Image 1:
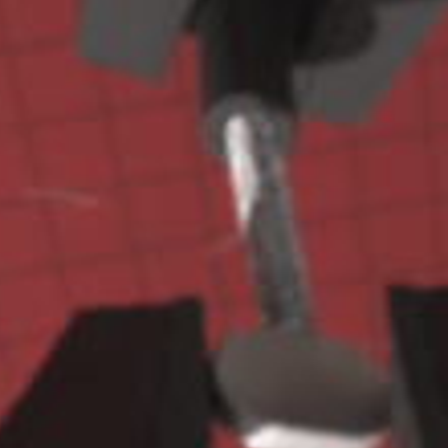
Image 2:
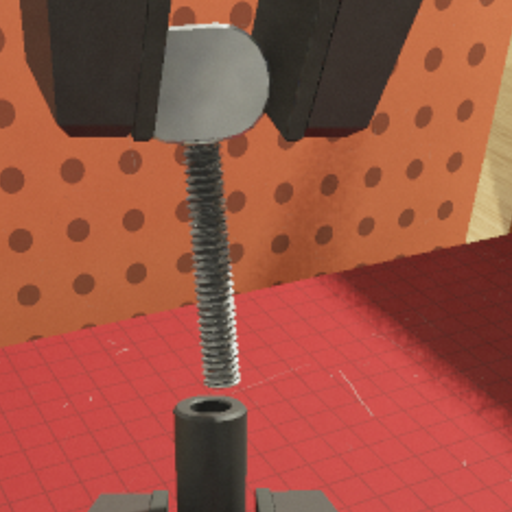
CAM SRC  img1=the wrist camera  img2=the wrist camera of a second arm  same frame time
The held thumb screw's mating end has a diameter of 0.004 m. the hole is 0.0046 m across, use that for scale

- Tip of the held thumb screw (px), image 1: [250, 129]
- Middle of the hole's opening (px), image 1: [249, 135]
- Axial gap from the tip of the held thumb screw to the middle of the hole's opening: 3.7 mm
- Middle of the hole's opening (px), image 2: [210, 405]
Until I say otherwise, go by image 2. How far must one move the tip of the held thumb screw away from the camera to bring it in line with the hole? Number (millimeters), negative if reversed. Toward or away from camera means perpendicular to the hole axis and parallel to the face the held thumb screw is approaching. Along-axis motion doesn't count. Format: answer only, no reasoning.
3.3
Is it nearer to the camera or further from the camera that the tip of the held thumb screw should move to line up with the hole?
Further
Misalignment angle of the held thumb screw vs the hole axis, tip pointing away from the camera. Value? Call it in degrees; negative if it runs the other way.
1
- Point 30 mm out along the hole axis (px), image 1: [269, 405]
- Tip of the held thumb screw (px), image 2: [221, 382]
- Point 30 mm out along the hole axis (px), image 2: [204, 108]
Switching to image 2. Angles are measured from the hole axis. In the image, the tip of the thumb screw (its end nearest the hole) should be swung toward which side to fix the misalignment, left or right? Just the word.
left
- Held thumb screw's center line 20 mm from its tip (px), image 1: [283, 305]
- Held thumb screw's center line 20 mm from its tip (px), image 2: [205, 183]
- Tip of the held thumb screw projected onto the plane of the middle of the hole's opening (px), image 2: [222, 415]
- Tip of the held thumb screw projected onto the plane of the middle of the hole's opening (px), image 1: [248, 101]
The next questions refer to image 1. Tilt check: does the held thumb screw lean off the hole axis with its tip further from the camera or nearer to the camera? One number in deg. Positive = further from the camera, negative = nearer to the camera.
0
